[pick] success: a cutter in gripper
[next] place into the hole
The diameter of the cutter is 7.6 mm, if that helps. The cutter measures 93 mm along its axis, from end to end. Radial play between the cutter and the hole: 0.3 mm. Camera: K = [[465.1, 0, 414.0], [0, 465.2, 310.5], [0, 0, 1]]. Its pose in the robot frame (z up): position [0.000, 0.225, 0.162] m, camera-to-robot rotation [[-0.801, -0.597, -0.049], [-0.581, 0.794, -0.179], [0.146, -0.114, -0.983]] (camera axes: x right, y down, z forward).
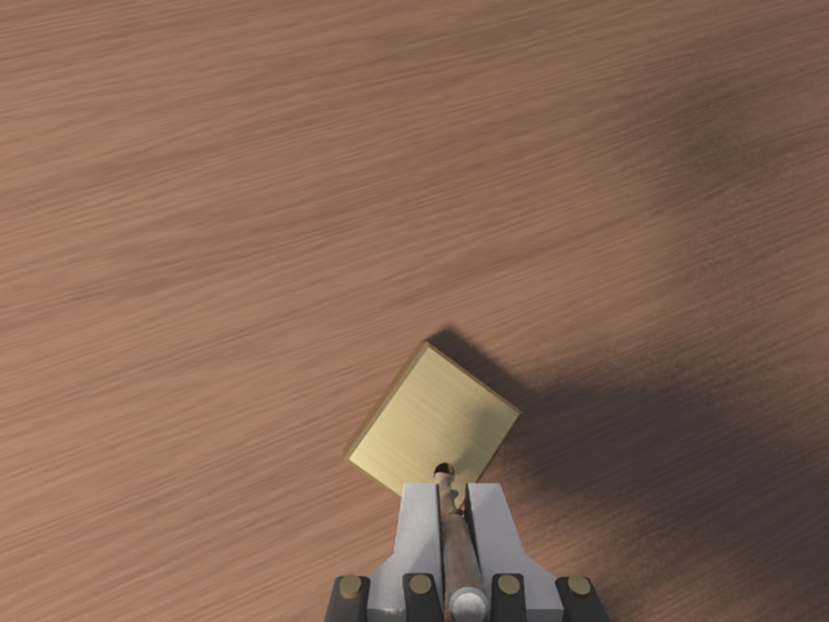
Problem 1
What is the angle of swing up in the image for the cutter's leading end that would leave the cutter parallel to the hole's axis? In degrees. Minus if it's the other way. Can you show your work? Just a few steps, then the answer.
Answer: Leading end at [444, 477]
50 mm back along its center line: [453, 525]
If it were straight, that would be at [481, 520]
The difference has a component of 4.7 px down in the image
At about 3.74 px/mm, that's 4.7 / 3.74 = 1.3 mm
Its tail end leans asin(1.3 / 50) = 1° that way, so its leading end points up in the image
Answer: -1

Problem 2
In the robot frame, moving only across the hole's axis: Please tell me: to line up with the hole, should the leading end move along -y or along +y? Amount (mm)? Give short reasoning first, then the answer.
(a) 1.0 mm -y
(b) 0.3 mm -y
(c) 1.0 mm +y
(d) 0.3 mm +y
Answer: Move right ≈ 1.1 mm, along [-0.81, -0.59, 0.00]
Move down in the image ≈ -0.4 mm, along [-0.59, 0.81, 0.00]
y: 1.1 × -0.59 + -0.4 × 0.81 = -1.0 mm
Answer: a

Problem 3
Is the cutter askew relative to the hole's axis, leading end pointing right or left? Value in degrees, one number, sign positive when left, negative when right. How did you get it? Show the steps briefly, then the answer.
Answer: Leading end at [444, 477]
50 mm back along its center line: [453, 525]
If it were straight, that would be at [481, 520]
The difference has a component of 27.9 px left
At about 3.48 px/mm, that's 27.9 / 3.48 = 8.0 mm
Its tail end leans asin(8.0 / 50) = 9° that way, so its leading end points right
Answer: -9

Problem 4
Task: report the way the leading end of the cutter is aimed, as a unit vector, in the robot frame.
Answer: [-0.12, -0.11, -0.99]

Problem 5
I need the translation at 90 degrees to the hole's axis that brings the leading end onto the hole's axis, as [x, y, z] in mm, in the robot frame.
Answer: [-0.6, -1.0, 0.0]

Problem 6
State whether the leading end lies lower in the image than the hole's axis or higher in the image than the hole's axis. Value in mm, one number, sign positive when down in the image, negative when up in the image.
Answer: 0.4

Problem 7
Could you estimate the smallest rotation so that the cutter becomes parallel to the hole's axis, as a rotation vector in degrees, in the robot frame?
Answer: [7, -7, 0]
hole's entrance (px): [444, 473]
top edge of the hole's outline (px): [444, 463]
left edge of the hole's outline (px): [434, 474]
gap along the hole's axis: 4.8 mm
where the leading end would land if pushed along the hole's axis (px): [442, 474]
